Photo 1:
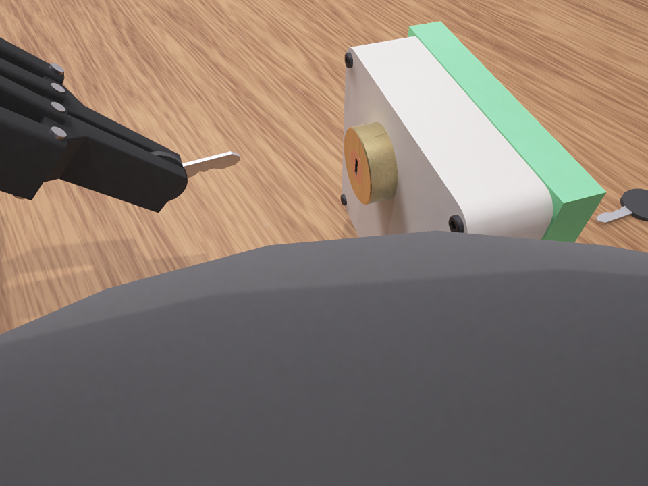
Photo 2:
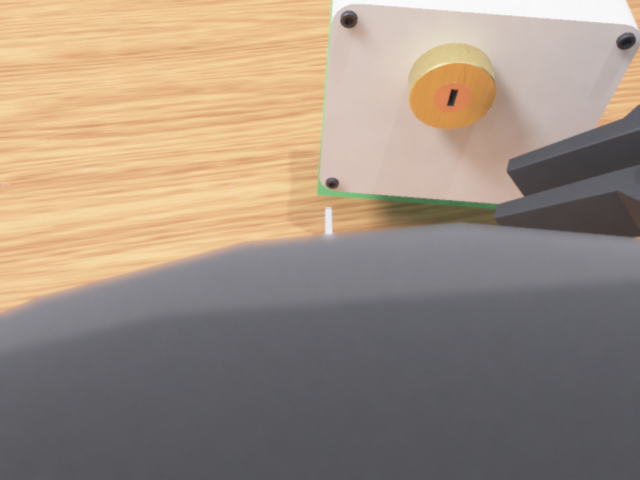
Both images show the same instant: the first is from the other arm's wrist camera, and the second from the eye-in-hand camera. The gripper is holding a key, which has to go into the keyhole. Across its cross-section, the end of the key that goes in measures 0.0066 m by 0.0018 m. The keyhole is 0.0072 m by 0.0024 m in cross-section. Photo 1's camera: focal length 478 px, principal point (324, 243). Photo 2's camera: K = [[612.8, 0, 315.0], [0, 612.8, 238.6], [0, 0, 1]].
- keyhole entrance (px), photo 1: (356, 166)
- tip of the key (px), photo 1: (239, 157)
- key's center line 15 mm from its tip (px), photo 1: (205, 165)
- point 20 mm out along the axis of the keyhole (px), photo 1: (304, 178)
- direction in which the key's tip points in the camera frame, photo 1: [0.93, -0.29, 0.21]
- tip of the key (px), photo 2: (328, 208)
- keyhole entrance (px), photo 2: (452, 97)
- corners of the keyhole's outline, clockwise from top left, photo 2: (451, 88), (458, 89), (453, 106), (446, 106)
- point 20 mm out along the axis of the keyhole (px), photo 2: (457, 139)
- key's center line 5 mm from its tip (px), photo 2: (328, 221)
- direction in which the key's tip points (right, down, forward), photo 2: [0.00, -0.80, 0.60]
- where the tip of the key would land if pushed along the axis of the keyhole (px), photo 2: (333, 127)
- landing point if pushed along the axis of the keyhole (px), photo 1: (324, 139)

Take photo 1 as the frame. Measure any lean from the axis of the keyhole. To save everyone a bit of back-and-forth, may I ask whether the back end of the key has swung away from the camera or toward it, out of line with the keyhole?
Toward

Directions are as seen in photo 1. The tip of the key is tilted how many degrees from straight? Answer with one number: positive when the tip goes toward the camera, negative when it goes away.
-2°

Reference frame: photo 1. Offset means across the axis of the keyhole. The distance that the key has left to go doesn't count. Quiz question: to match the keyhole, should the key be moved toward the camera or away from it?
Toward it

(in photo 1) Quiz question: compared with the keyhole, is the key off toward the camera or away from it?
Away from it

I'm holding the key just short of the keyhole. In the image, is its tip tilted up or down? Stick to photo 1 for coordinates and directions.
Up

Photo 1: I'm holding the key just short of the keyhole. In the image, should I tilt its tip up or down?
Down

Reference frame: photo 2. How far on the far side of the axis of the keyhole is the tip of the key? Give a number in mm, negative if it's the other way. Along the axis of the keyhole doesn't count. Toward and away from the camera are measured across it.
+10.6

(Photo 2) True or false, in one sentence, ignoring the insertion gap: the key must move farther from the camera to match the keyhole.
False, it must not move farther from the camera.
